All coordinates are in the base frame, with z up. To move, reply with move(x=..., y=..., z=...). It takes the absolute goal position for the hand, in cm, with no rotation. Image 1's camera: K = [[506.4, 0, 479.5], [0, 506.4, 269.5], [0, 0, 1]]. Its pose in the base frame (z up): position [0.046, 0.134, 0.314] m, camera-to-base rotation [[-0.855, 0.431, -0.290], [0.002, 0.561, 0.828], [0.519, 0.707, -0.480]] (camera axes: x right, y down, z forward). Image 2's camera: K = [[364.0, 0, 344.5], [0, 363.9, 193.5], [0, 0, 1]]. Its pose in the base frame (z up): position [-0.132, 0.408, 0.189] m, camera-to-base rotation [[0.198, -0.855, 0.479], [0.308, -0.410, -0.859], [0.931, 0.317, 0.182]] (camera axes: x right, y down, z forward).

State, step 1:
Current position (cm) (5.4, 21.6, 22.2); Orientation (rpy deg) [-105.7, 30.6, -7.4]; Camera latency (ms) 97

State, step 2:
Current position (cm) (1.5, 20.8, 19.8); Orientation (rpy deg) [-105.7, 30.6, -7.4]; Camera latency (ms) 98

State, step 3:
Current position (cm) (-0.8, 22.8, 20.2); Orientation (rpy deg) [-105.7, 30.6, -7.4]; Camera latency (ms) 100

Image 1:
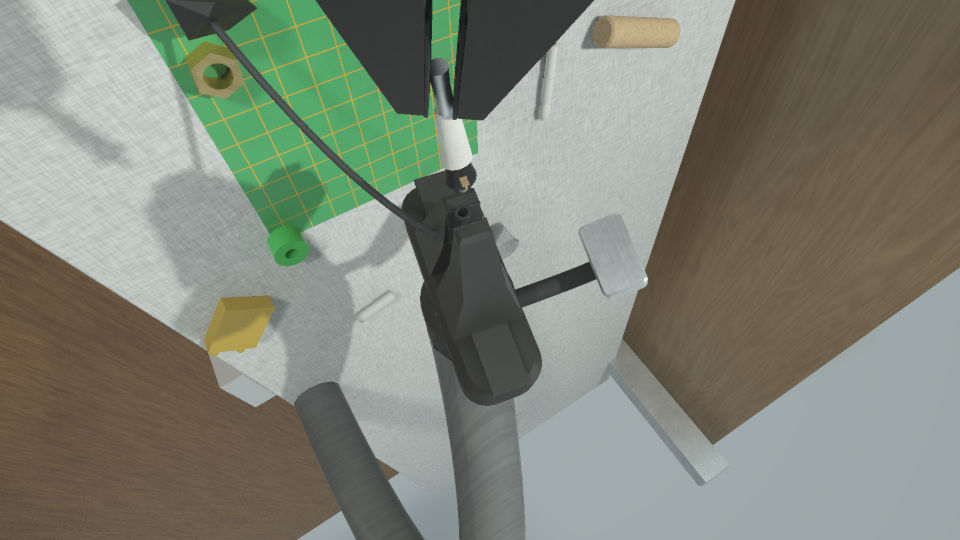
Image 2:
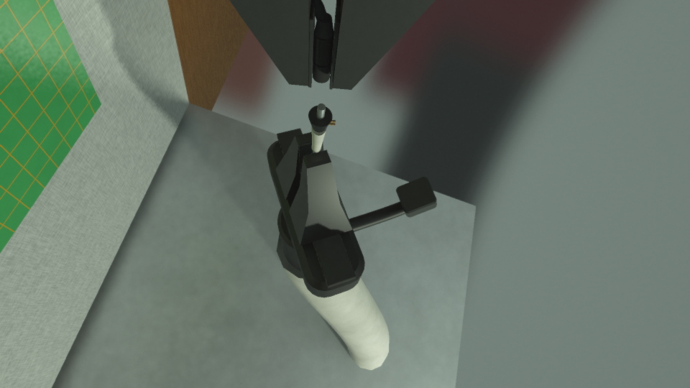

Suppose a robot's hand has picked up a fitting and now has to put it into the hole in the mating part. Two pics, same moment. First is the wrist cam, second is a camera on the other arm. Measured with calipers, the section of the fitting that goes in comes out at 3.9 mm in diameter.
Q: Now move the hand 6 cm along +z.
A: move(x=-0.8, y=22.8, z=26.2)
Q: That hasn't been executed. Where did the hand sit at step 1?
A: (5.4, 21.6, 22.2)
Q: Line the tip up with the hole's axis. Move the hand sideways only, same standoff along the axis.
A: move(x=-0.8, y=22.8, z=20.1)
